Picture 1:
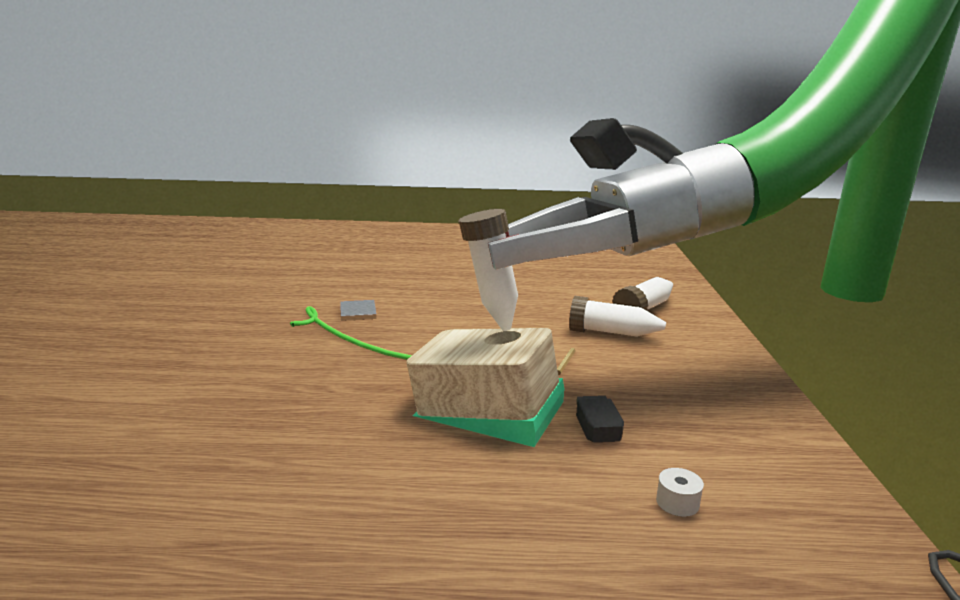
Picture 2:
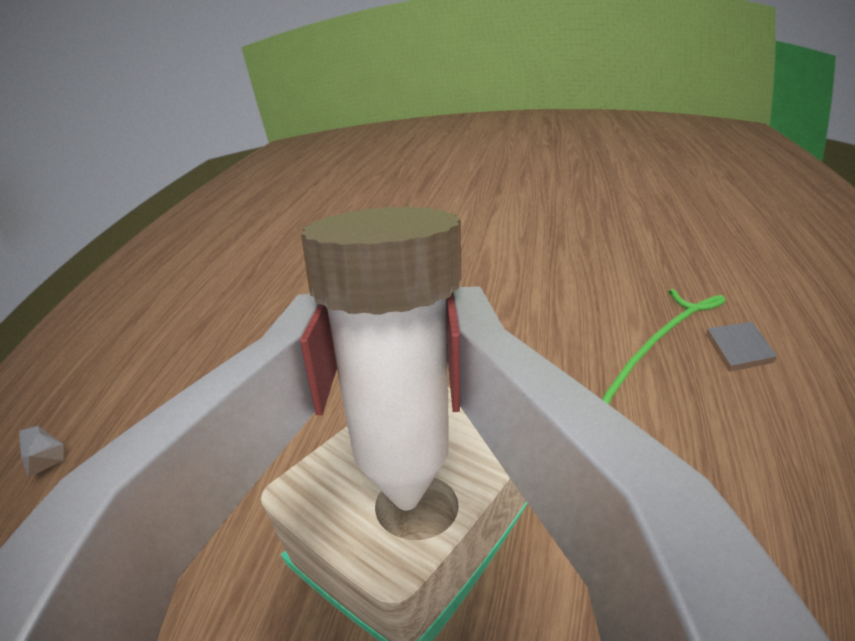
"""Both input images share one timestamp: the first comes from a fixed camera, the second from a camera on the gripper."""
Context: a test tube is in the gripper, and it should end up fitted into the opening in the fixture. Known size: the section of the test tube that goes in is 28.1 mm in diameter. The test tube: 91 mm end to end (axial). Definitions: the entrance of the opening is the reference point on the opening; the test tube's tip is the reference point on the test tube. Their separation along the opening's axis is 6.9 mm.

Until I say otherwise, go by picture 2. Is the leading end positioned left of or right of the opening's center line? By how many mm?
Left, 3.2 mm
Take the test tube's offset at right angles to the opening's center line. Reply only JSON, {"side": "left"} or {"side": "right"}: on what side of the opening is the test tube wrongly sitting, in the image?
{"side": "left"}
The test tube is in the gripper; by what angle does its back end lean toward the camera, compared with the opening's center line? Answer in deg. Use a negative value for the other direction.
-2.7
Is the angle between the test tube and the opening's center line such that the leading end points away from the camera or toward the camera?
Toward
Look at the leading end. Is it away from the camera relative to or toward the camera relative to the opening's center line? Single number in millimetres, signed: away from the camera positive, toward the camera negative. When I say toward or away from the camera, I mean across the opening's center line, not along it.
-3.3
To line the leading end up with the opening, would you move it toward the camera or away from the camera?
Away
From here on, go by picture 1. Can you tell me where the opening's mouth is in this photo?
(502, 337)
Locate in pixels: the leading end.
(506, 329)
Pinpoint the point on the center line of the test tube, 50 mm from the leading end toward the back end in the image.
(493, 267)
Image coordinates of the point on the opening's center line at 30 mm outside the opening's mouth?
(496, 301)
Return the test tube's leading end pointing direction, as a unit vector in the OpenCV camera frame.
[0.21, 0.93, 0.30]
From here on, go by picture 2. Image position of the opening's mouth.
(416, 505)
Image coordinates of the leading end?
(406, 502)
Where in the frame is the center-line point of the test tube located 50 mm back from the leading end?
(393, 377)
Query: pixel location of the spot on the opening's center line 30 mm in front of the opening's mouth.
(411, 446)
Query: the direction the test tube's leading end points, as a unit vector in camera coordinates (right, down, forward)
[0.04, 0.90, 0.44]
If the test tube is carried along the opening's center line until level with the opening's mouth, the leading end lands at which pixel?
(408, 514)
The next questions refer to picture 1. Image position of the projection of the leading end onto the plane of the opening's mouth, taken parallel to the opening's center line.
(508, 337)
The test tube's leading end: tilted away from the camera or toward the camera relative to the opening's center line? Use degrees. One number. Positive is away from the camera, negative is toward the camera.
1.0
